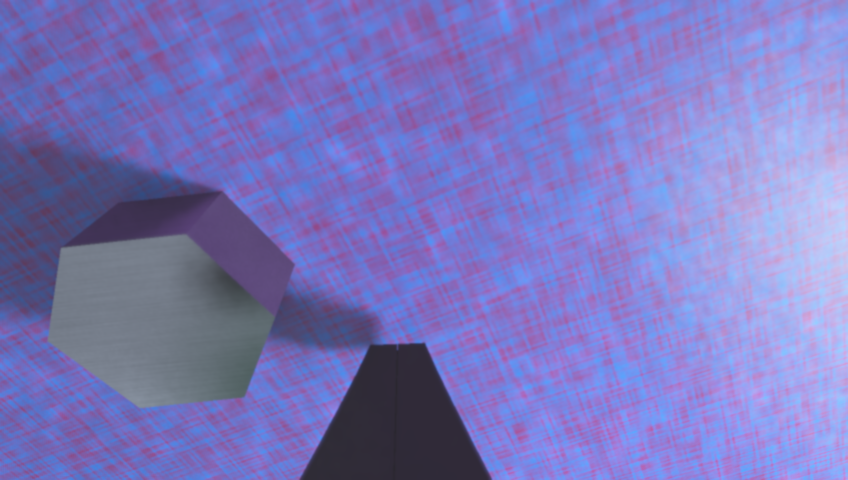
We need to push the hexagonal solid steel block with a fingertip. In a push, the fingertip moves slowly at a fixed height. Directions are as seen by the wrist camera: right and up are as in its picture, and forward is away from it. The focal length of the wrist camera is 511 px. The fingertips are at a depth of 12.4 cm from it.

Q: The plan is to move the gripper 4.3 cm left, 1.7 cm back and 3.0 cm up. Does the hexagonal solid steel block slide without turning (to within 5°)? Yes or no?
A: No

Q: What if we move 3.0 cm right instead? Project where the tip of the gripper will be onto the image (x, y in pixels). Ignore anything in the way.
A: [523, 358]
